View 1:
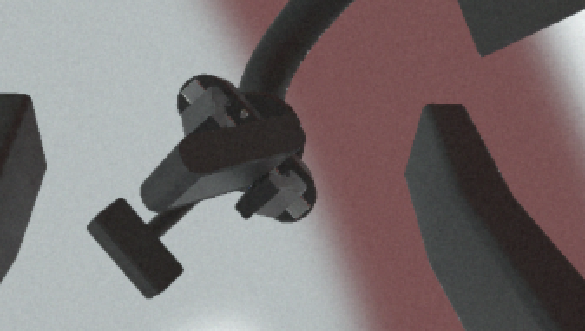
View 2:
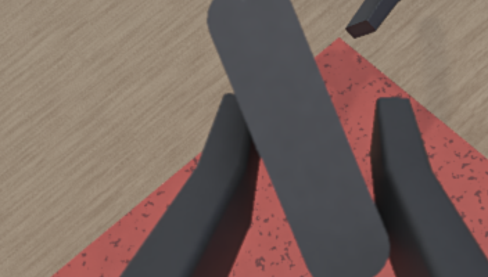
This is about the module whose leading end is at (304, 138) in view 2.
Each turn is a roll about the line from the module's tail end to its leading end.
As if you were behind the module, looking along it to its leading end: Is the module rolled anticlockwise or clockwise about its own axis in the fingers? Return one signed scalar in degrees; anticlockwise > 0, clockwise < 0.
24
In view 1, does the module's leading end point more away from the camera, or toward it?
toward
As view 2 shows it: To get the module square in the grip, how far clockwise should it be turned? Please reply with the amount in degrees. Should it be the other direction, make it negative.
24
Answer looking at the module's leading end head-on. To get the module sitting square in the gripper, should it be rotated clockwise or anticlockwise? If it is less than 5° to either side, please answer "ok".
anticlockwise
